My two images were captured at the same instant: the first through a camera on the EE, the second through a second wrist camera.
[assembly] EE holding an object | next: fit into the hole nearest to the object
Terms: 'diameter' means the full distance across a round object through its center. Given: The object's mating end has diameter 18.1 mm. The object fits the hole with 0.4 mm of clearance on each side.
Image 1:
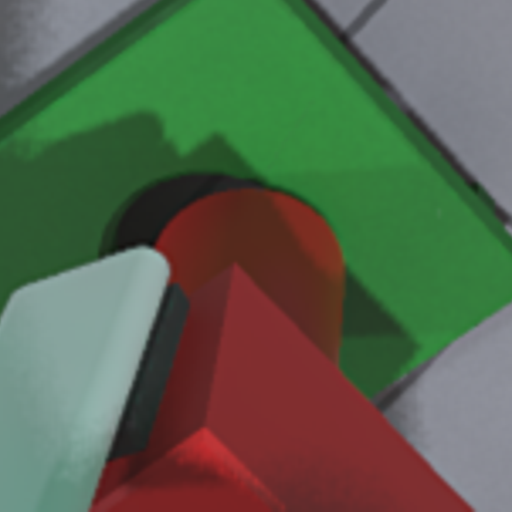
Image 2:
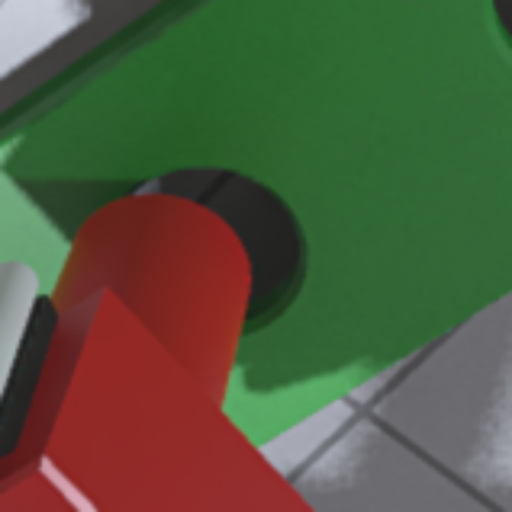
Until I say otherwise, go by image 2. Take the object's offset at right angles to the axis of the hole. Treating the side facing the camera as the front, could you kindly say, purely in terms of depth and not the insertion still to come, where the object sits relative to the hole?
Behind it
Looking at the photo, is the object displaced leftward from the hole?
Yes
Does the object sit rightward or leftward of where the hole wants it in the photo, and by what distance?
Leftward, 3.9 mm
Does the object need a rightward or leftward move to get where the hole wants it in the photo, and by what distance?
Rightward, 3.9 mm
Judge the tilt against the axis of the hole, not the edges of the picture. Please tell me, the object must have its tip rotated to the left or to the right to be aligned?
To the left.
